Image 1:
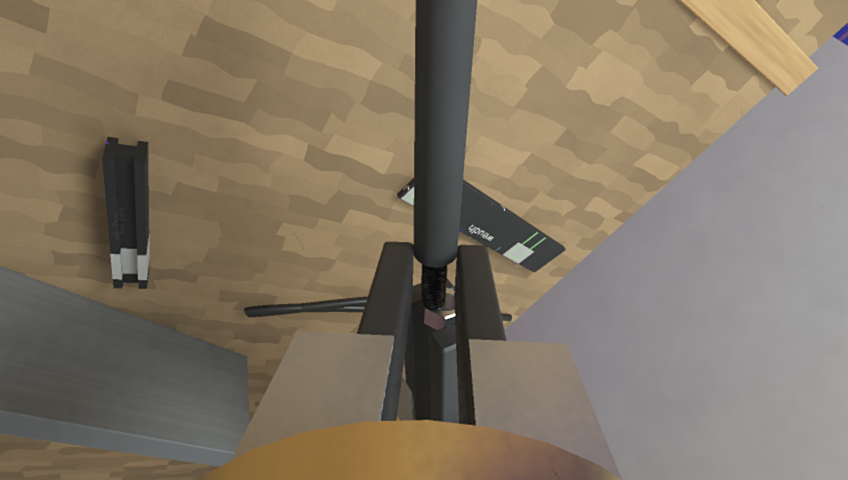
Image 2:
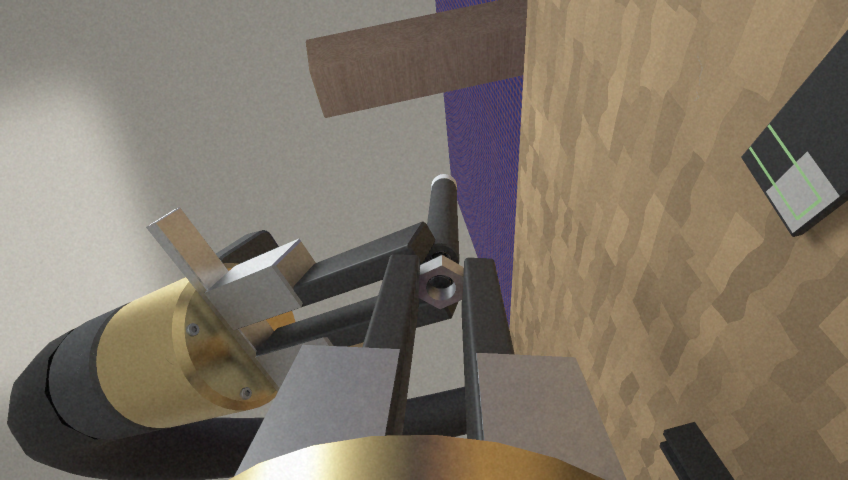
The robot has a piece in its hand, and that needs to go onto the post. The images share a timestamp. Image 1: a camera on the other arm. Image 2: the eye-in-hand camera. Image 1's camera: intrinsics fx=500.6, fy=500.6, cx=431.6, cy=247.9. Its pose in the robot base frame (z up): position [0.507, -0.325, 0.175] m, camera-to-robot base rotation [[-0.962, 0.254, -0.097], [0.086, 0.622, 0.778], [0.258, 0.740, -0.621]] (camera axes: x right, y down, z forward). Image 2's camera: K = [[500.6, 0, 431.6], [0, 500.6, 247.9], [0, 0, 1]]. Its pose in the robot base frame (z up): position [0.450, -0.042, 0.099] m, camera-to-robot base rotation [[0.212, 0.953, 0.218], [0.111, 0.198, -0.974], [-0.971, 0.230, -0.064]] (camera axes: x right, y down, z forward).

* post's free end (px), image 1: [433, 302]
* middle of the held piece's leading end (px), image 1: [445, 301]
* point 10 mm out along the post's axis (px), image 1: [432, 324]
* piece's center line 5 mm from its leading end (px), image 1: [444, 312]
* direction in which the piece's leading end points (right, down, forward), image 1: [0.07, -0.79, -0.60]
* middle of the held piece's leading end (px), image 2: [441, 276]
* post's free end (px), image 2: [439, 287]
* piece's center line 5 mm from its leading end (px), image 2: [441, 284]
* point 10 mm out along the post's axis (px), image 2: [439, 303]
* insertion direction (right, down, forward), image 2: [0.03, -0.39, 0.92]
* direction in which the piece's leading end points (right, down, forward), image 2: [0.04, -0.43, 0.90]
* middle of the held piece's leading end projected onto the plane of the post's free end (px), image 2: [441, 273]
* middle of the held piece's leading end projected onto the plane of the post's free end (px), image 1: [445, 297]
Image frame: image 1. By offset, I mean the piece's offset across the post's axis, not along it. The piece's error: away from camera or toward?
Away from the camera.
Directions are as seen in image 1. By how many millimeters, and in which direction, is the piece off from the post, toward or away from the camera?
2.8 mm away from the camera
